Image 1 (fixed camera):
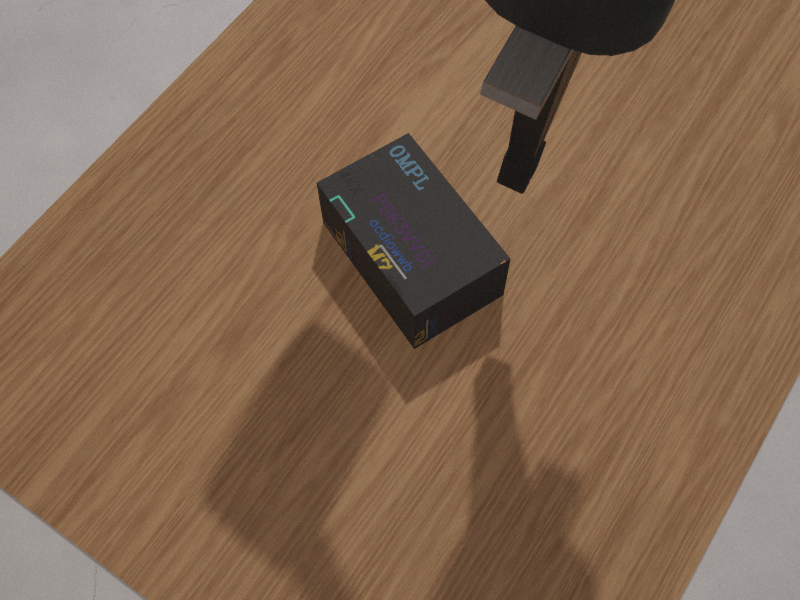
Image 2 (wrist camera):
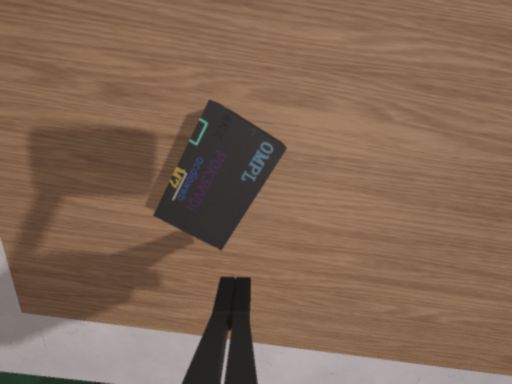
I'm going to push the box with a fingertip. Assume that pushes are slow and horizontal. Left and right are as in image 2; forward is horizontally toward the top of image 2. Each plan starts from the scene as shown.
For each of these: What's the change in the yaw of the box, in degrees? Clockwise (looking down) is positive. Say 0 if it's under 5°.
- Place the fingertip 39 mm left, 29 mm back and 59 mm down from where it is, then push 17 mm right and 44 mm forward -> 0
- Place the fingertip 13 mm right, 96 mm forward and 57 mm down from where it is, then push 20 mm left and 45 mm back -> 0
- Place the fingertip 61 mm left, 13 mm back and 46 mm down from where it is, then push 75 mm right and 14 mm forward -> -30
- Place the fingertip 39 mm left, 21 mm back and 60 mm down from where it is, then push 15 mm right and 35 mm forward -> 0
